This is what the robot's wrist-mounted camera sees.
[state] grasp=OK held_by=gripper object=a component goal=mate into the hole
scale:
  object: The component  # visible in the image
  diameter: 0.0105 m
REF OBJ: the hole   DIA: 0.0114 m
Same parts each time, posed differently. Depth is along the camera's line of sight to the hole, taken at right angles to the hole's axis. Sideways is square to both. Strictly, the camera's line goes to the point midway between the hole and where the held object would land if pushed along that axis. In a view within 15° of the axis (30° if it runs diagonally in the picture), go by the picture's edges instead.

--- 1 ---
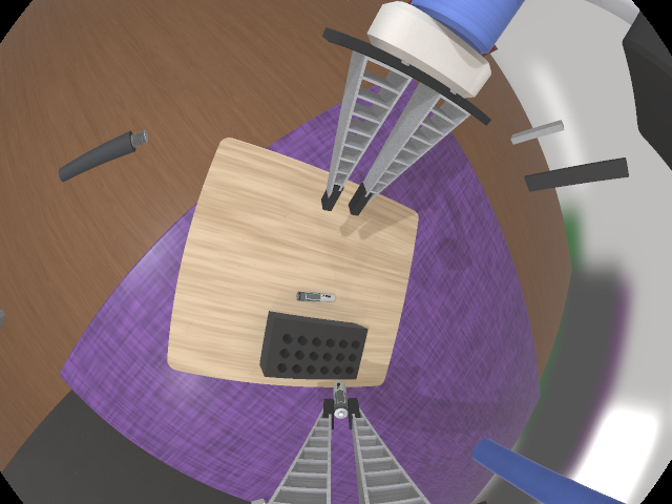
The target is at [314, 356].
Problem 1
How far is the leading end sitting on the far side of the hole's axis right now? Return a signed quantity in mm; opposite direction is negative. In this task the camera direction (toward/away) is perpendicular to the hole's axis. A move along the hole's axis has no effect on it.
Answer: 3.8
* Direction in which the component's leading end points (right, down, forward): [0.00, 0.00, 1.00]

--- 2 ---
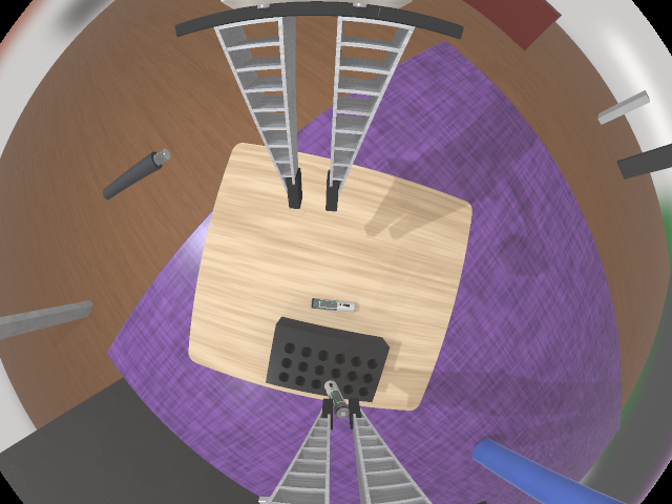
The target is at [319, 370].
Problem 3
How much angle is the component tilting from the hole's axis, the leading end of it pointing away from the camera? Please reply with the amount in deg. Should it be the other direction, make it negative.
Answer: 0
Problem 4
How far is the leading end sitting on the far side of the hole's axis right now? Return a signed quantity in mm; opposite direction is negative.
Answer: 1.1
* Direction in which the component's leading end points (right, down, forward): [-0.21, 0.00, 0.98]

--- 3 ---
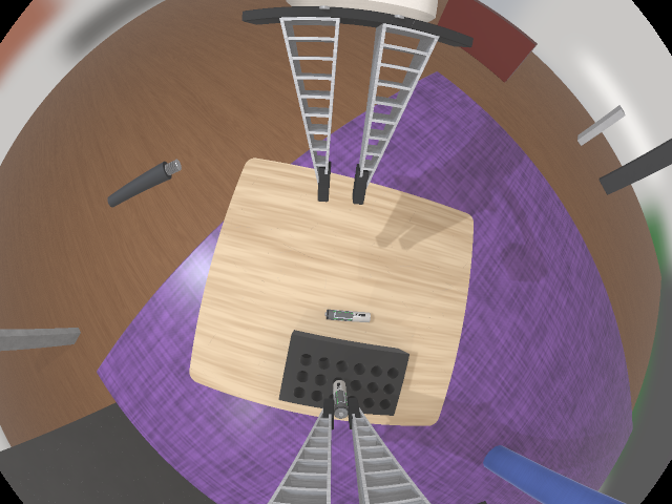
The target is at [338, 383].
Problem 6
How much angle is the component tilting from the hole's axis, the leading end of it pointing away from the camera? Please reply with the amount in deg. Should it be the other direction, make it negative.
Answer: -8
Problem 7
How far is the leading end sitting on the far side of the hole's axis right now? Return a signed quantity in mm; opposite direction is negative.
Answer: -1.3
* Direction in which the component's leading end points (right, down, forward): [0.00, 0.00, 1.00]

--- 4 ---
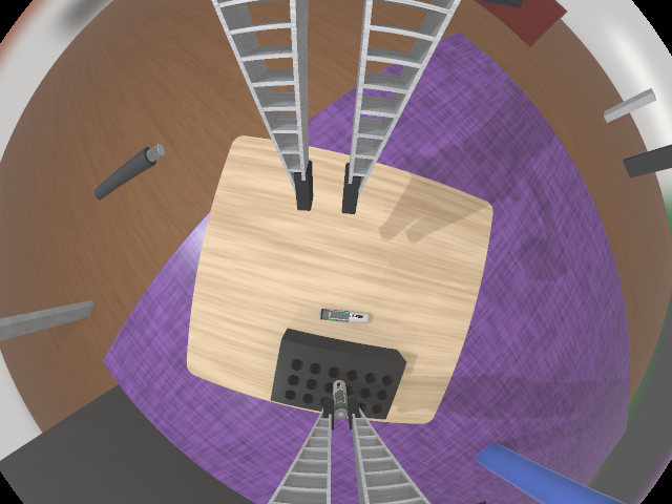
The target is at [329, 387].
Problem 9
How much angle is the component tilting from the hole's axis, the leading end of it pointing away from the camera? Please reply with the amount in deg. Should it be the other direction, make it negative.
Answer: 1
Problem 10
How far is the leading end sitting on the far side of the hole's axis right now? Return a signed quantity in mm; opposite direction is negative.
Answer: -4.4
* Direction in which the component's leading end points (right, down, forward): [0.00, 0.00, 1.00]
